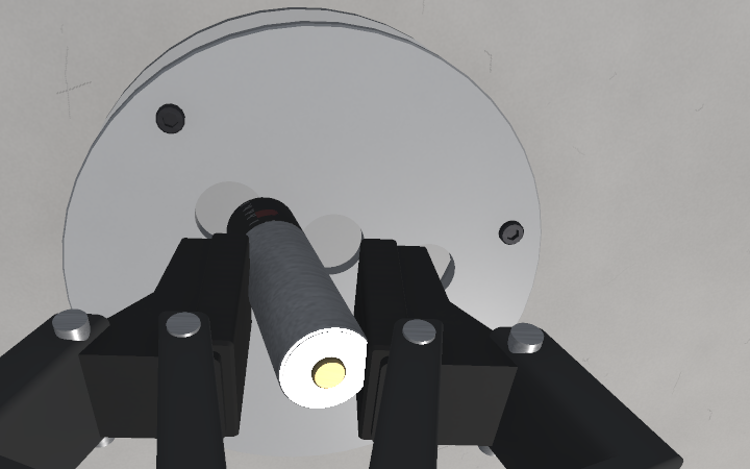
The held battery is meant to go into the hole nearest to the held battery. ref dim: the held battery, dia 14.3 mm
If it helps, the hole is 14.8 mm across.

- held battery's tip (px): [261, 229]
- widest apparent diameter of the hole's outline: 70 px
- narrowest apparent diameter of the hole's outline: 64 px
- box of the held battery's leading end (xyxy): [226, 196, 295, 261]
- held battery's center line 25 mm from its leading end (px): [288, 287]
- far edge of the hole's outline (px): [233, 246]
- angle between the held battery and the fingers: 18°
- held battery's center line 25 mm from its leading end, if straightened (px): [269, 288]
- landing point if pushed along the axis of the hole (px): [259, 215]

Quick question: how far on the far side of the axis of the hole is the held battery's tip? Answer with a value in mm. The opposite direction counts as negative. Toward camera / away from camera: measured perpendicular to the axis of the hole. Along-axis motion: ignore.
0.5

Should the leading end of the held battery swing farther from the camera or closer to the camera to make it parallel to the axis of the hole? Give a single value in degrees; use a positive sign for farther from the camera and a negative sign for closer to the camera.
0

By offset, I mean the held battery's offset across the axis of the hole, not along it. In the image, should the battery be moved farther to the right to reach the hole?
No

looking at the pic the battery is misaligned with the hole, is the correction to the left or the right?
to the left

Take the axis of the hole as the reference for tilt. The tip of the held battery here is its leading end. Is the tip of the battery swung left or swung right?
It's swung left.

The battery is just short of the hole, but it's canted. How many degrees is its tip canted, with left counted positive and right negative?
+8°
